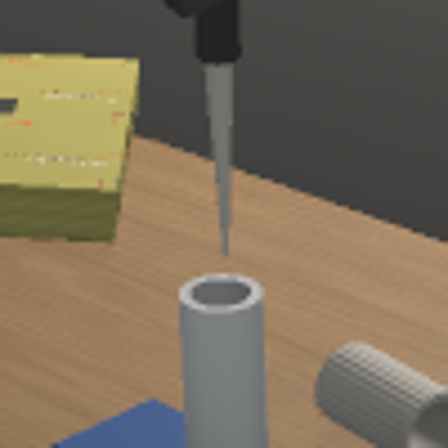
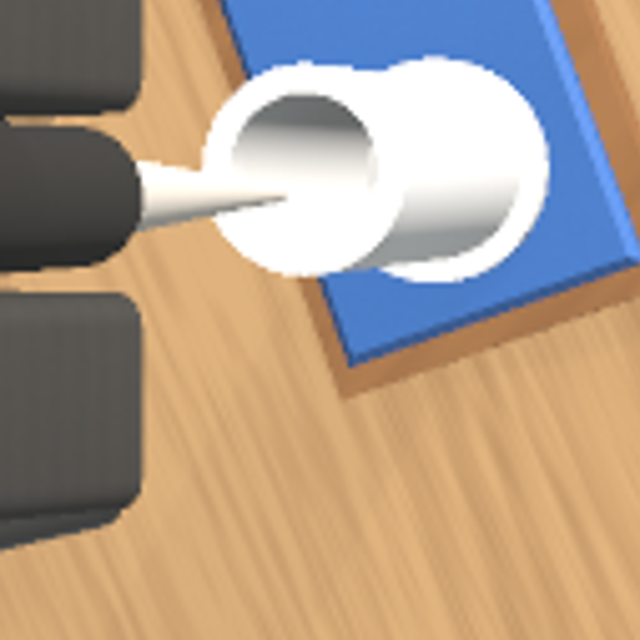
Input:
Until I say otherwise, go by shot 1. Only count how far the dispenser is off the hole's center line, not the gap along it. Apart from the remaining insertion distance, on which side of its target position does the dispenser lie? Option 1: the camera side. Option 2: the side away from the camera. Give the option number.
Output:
1

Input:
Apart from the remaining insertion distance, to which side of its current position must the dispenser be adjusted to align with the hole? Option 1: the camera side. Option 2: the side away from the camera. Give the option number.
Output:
2

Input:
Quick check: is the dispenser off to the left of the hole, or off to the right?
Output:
It's off to the right.
